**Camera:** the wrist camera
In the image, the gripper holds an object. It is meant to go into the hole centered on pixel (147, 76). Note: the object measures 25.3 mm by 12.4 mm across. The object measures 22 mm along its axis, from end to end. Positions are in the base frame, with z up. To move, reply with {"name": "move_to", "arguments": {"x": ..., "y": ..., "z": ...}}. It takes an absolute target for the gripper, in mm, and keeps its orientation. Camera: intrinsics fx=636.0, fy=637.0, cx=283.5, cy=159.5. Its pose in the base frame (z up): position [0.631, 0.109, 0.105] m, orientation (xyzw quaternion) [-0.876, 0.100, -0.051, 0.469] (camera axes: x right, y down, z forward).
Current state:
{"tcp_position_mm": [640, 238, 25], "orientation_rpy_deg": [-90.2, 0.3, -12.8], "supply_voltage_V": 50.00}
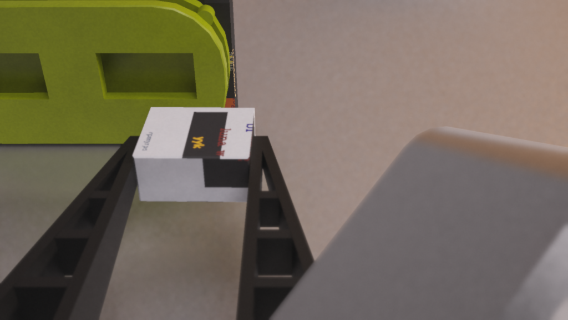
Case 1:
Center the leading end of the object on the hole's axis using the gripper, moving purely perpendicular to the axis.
{"name": "move_to", "arguments": {"x": 621, "y": 242, "z": 25}}
